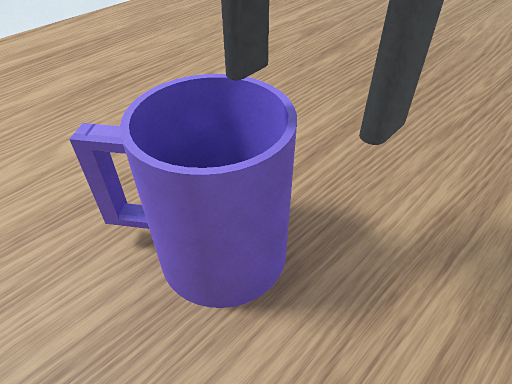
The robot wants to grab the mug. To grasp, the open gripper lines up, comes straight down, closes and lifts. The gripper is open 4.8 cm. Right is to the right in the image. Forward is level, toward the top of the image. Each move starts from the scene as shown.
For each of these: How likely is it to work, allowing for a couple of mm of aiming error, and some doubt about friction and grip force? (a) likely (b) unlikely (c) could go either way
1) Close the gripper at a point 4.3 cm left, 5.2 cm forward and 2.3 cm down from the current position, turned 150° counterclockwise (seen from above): c
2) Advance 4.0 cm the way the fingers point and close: a
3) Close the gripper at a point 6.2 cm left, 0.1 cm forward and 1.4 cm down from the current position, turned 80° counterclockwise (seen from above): b
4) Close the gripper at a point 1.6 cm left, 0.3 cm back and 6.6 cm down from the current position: a
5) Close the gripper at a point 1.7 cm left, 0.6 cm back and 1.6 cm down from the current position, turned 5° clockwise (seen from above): b
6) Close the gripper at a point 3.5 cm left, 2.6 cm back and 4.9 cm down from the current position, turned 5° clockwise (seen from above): b
